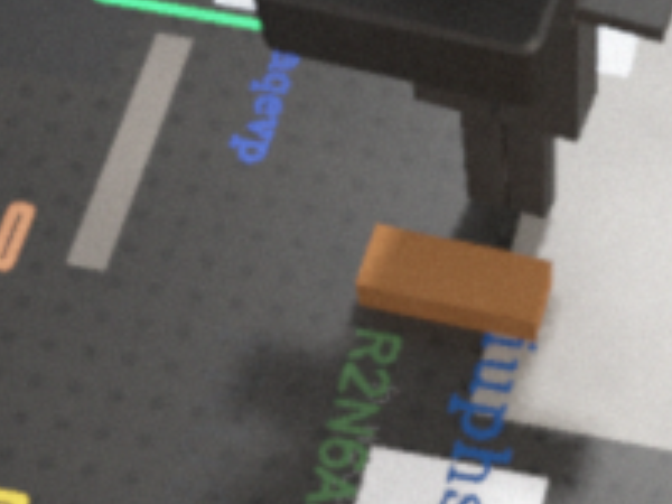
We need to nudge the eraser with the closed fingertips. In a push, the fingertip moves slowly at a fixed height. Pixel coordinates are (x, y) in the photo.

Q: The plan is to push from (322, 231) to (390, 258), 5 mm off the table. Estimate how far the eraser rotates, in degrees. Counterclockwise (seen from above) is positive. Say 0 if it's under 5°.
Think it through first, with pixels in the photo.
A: In the photo, it goes mostly right.
The center of mass is at (455, 282).
The push's line passes through the center of mass.
Pushing right, through the center of mass, slides it with almost no turn.
Answer: 0
